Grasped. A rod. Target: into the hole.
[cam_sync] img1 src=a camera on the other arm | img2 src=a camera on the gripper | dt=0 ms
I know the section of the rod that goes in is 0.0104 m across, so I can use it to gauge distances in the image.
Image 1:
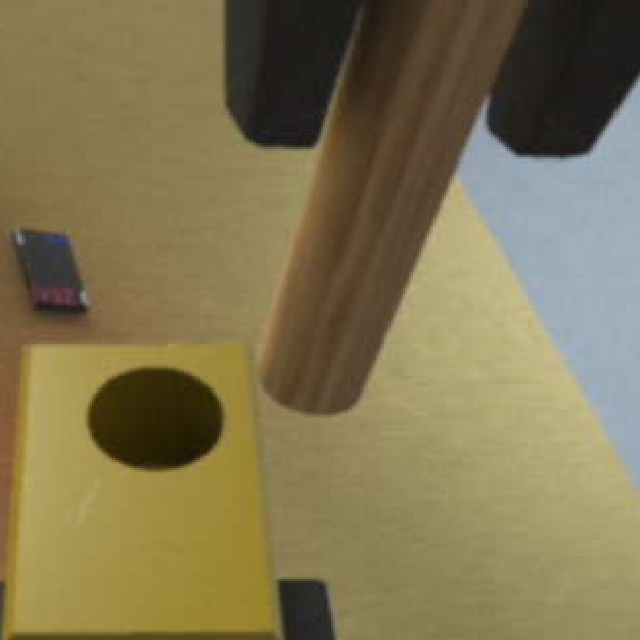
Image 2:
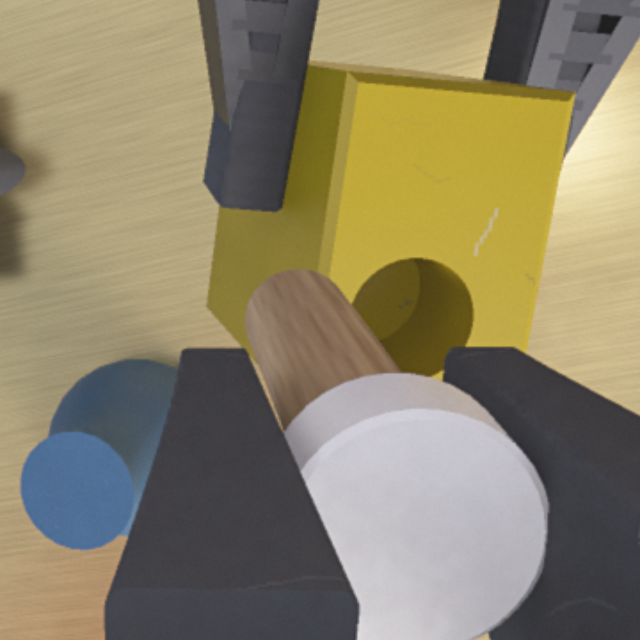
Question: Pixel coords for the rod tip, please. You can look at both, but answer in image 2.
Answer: [296, 319]
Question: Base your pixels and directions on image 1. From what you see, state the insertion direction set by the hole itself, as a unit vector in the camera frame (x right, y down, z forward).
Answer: [0.00, 0.60, 0.80]
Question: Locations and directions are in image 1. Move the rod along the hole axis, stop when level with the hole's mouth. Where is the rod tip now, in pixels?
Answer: [301, 420]
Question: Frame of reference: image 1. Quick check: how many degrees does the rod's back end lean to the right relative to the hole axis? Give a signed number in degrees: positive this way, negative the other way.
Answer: 7.0
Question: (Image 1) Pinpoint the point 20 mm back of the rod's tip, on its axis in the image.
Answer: [372, 200]
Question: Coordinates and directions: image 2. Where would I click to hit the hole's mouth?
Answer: [411, 320]
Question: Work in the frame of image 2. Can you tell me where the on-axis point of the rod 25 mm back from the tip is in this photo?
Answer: [338, 395]
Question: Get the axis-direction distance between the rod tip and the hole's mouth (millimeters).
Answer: 6.6
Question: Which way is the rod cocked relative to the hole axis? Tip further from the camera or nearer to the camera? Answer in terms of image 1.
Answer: nearer
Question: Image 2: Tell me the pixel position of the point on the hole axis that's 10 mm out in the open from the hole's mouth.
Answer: [446, 344]
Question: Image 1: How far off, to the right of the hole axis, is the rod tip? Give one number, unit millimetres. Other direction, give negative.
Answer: 14.4
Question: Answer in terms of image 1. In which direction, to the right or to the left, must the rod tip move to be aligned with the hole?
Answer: left
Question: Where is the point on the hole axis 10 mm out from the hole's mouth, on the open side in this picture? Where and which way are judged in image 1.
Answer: [157, 346]
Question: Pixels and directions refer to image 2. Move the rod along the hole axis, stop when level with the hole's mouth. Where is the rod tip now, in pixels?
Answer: [280, 304]
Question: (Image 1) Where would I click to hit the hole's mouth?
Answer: [155, 417]
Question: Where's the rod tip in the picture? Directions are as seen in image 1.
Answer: [309, 375]
